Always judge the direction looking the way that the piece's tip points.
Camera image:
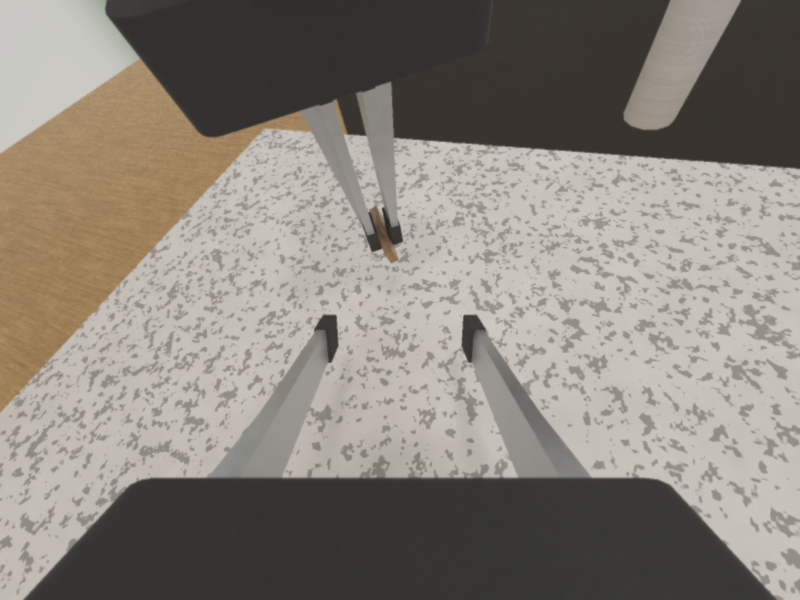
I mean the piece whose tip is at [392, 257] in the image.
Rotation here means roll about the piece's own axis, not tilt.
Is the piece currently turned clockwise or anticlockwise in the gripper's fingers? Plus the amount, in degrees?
clockwise, 12°
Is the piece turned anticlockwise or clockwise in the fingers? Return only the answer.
clockwise
